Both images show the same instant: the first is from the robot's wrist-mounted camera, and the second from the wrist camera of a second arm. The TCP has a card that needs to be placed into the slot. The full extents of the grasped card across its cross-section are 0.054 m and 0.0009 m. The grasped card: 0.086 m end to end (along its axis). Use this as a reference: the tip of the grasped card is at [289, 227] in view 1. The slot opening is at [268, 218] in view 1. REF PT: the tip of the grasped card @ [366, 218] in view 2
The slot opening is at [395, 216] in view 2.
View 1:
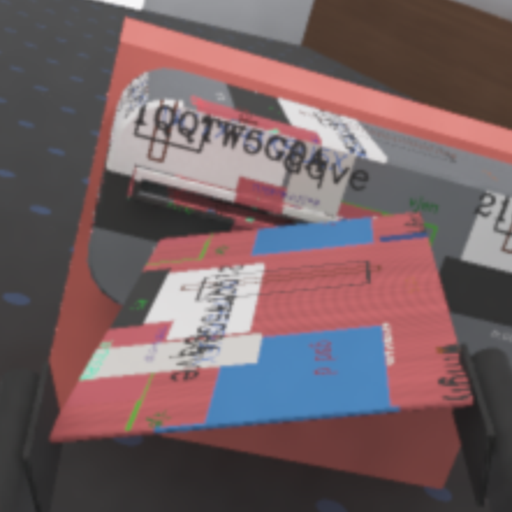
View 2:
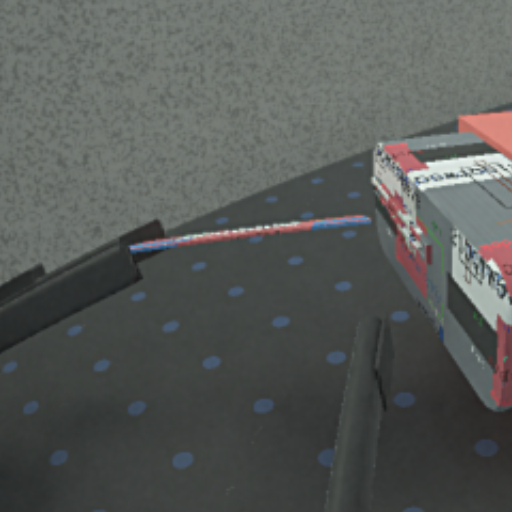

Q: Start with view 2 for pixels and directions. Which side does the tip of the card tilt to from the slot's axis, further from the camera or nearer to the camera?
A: Nearer

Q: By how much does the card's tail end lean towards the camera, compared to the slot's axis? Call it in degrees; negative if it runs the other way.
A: -9

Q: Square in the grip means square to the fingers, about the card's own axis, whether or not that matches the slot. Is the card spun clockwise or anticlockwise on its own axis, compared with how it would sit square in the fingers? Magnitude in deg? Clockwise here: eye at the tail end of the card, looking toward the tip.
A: 6° anticlockwise

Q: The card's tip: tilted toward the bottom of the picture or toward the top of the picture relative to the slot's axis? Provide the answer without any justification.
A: Down

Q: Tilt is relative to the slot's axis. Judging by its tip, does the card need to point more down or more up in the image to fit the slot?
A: up

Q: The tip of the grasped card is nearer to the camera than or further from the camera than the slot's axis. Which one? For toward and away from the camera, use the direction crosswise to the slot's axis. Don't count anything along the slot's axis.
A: Nearer

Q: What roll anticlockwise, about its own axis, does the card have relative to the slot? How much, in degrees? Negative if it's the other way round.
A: +24
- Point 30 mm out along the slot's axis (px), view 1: [284, 268]
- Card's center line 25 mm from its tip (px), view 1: [282, 266]
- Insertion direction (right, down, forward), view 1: [-0.13, -0.43, 0.90]
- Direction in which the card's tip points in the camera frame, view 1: [0.04, -0.39, 0.92]
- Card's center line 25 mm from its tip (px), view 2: [293, 226]
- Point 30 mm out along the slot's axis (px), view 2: [311, 231]
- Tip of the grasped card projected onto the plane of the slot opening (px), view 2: [398, 213]
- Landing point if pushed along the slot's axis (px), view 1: [283, 210]

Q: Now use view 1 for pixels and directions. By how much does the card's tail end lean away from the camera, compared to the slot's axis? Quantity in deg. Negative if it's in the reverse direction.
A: -6
